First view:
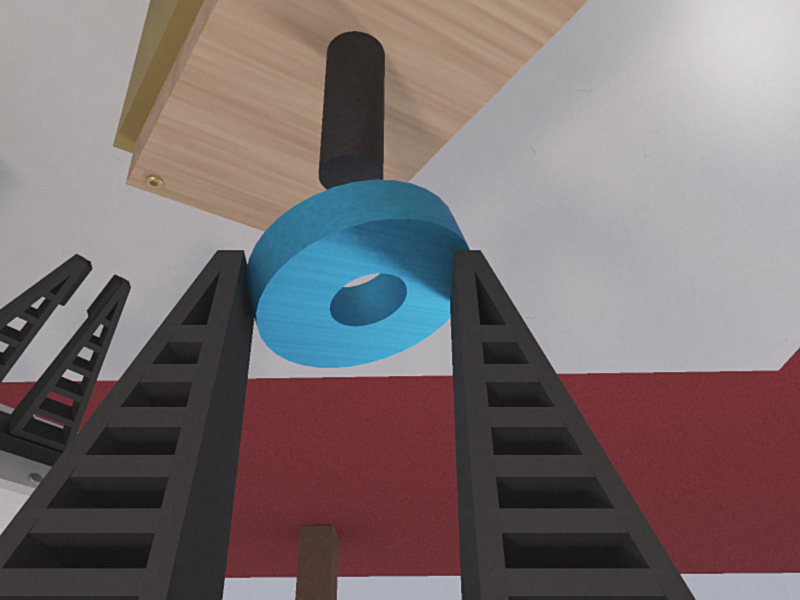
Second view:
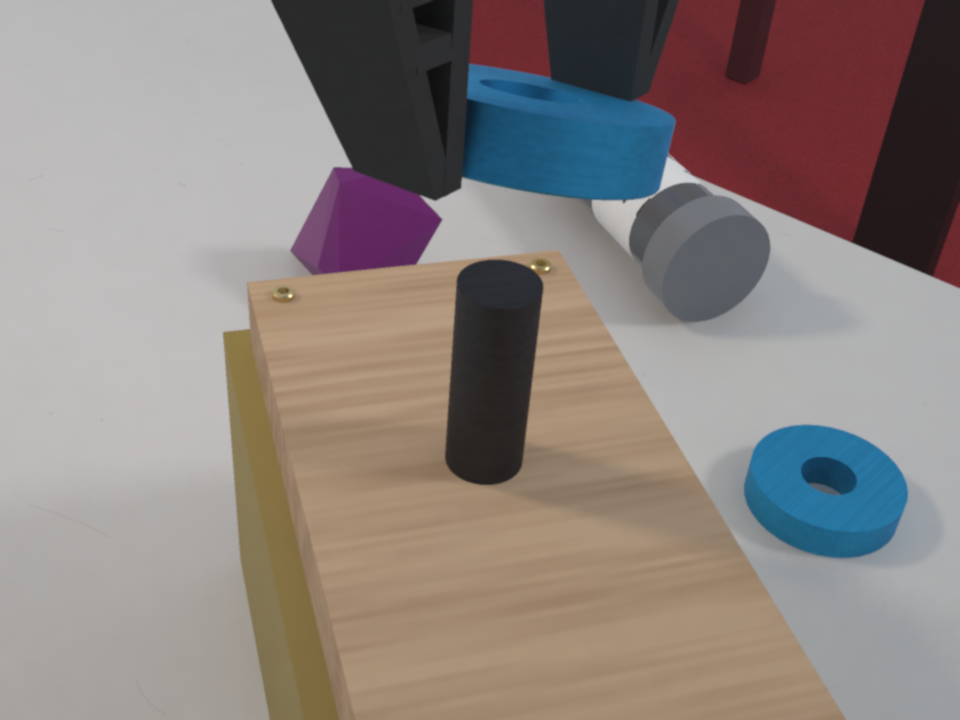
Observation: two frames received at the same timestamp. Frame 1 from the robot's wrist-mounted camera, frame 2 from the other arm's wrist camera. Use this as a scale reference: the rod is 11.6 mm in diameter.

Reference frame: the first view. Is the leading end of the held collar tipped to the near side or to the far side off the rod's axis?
Far side

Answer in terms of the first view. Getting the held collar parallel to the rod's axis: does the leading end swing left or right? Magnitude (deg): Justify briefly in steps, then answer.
Leading end at x=354, y=261
10 mm back along its center line: x=371, y=307
If it were straight, that would be at x=352, y=313
The difference has a component of 18.5 px right
At about 6.34 px/mm, that's 18.5 / 6.34 = 2.9 mm
Its tail end leans asin(2.9 / 10) = 17° that way, so its leading end points left
So: 17 deg right

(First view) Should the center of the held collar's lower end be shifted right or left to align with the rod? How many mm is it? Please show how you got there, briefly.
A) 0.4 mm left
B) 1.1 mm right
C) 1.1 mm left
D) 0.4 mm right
Leading end at x=354, y=261, rod at x=350, y=177
Gap along the axis ≈ 17.9 mm
Pushed straight on, it lands at x=357, y=177
Its miss has a component of 6.3 px right
Scale that way ≈ 5.65 px/mm
Offset = 6.3 / 5.65 = 1.1 mm
So: C
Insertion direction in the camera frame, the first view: [0.00, -0.86, 0.51]
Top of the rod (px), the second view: x=500, y=283
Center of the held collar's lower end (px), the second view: x=517, y=160
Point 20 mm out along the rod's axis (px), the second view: x=512, y=148
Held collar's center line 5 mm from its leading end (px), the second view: x=525, y=120
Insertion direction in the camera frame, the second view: [-0.07, 0.79, 0.61]
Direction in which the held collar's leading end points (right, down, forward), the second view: [-0.18, 0.92, 0.34]
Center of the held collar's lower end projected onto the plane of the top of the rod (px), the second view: x=505, y=280

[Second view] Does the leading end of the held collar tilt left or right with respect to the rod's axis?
Left

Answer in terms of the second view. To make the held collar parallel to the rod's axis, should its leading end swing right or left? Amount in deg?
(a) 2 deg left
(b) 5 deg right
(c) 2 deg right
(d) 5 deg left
b
